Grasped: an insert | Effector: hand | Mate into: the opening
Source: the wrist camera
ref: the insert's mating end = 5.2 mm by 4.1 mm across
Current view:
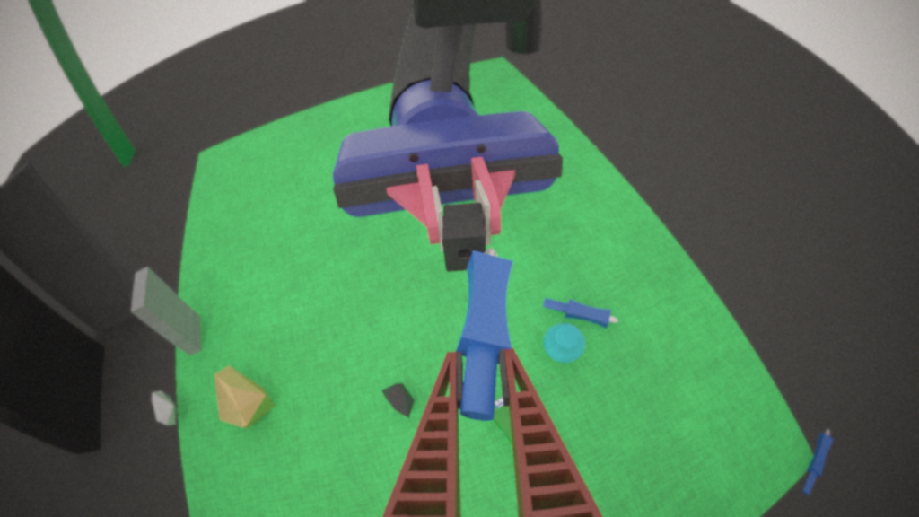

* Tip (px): (490, 250)
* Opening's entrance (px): (465, 254)
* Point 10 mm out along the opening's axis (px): (465, 272)
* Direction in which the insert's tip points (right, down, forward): [0.10, -0.64, 0.76]
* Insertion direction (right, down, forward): [-0.02, -0.63, 0.77]
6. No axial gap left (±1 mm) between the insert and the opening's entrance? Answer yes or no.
Yes
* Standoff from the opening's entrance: 0.03 cm
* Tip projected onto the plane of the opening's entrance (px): (490, 249)
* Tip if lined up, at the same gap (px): (465, 255)
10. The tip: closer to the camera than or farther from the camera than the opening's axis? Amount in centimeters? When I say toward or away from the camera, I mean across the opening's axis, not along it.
0.14 cm closer
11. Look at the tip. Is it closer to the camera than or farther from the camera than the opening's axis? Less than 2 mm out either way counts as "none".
none
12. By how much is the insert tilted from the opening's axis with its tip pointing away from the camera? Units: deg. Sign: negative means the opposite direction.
0
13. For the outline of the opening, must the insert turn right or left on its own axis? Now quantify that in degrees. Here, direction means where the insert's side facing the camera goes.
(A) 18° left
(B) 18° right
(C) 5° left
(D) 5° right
A
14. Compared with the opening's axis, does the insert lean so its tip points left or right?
Right
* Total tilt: 7°
